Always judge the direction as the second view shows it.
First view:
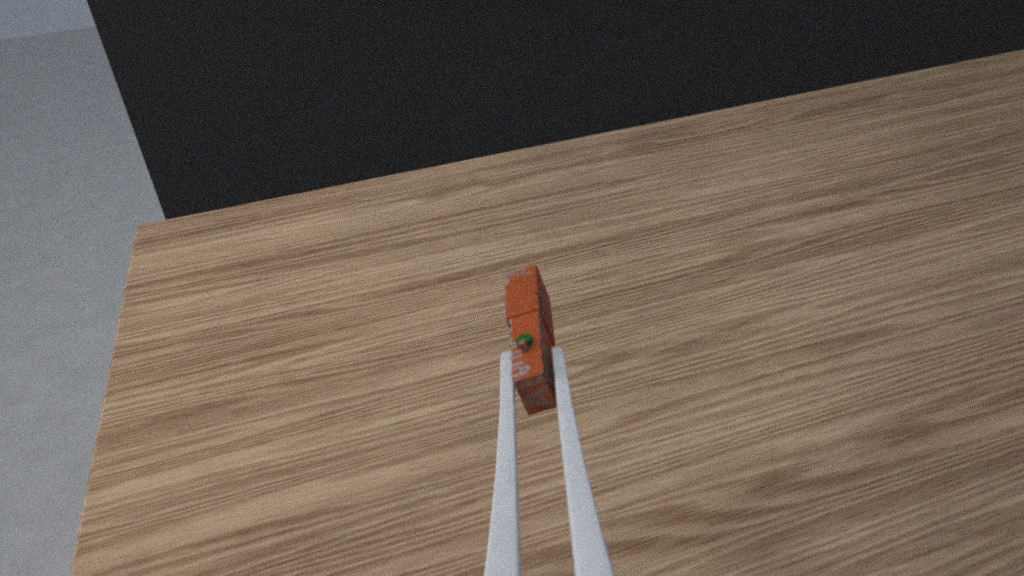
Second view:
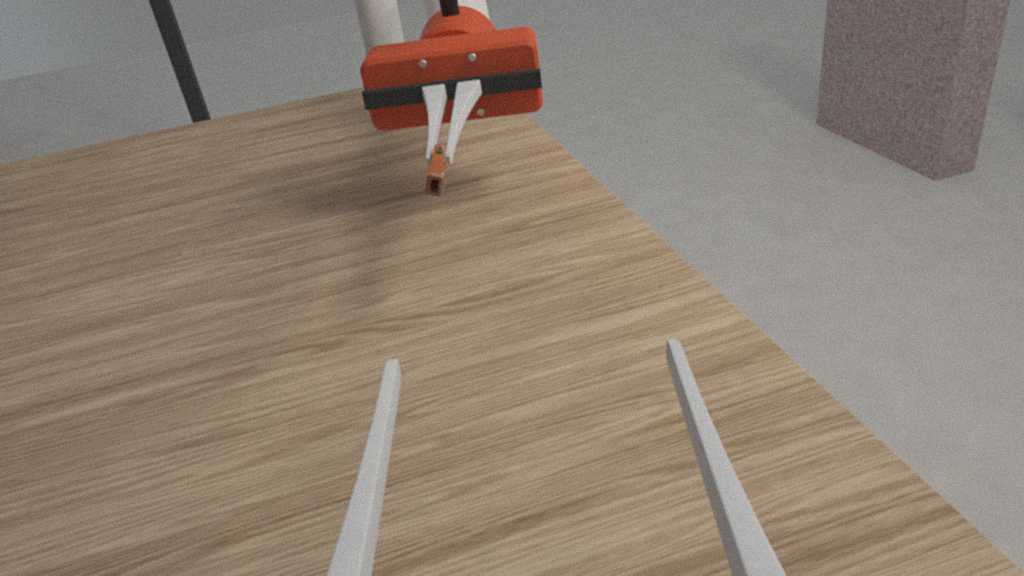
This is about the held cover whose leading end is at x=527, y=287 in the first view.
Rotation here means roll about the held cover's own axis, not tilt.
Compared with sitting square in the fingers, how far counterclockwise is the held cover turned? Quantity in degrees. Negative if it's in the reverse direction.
-15.9
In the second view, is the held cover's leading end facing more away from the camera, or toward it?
Toward
